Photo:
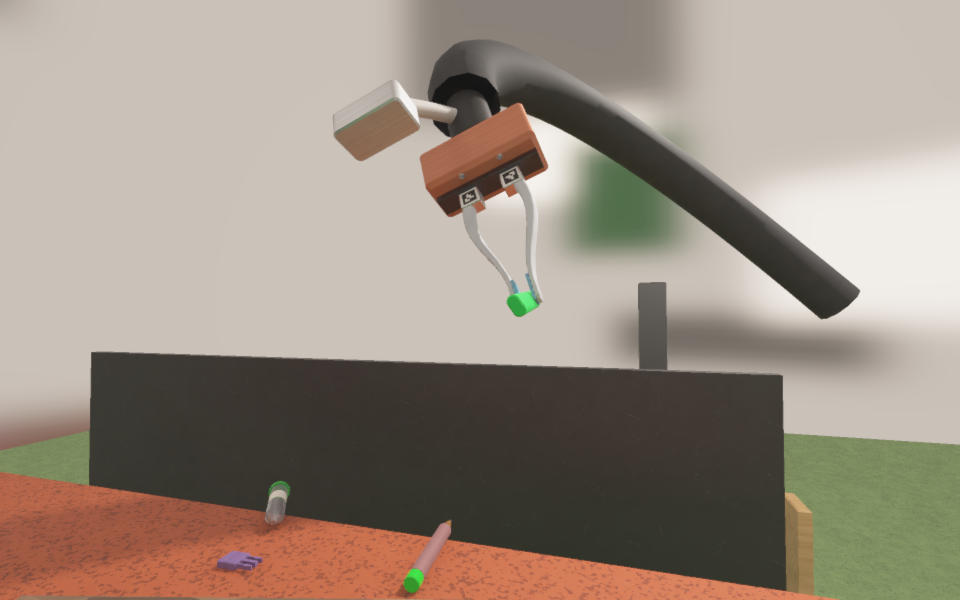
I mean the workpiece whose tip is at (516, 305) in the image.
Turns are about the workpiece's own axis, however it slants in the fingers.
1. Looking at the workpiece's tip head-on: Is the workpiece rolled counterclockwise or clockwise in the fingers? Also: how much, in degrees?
12 degrees counterclockwise
